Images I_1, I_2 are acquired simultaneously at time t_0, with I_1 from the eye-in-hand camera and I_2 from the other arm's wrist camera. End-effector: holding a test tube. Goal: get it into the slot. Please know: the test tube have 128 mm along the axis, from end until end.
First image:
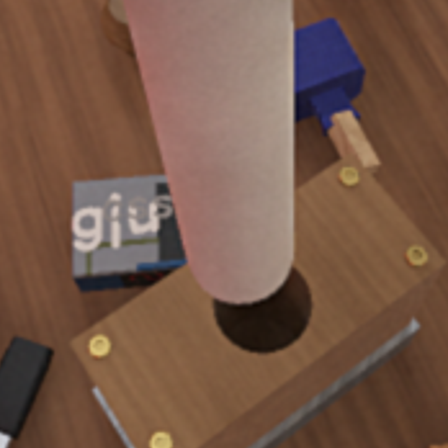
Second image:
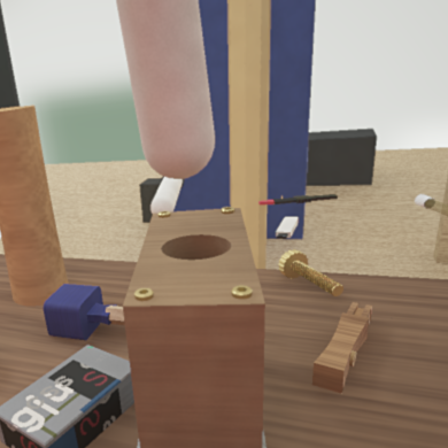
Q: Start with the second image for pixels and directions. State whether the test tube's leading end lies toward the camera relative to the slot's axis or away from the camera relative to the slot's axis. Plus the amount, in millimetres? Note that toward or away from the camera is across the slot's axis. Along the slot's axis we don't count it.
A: 3.7 mm toward
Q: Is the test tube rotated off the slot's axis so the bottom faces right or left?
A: Right
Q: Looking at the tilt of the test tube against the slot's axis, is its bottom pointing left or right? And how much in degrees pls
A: 5° right
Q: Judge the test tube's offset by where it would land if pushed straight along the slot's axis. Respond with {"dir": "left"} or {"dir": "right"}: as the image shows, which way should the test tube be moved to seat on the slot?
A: {"dir": "right"}
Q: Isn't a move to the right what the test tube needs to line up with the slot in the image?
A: Yes
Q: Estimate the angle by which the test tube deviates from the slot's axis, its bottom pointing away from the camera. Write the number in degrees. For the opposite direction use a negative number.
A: -1
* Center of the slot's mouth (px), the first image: (262, 303)
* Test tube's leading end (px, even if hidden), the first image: (242, 269)
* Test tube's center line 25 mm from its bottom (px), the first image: (236, 219)
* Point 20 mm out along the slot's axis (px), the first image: (263, 278)
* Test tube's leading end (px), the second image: (183, 177)
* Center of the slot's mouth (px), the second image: (195, 246)
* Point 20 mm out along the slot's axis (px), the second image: (193, 191)
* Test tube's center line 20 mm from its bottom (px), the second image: (173, 114)
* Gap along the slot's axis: 26.1 mm
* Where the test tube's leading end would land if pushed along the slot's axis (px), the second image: (187, 250)
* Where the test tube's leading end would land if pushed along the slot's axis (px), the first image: (243, 303)
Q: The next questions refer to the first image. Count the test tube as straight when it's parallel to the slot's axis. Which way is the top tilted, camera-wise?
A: Away from the camera.
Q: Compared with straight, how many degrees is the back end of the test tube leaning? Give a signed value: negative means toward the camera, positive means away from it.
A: +5°
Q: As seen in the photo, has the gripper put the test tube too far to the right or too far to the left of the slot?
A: It has put it too far to the left.
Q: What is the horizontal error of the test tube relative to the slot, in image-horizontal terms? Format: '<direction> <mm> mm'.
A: left 4.7 mm
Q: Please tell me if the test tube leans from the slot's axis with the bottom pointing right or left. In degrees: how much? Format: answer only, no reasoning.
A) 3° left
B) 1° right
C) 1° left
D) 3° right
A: D
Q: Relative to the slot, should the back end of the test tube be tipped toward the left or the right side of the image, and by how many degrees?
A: Toward the right side, 3 degrees
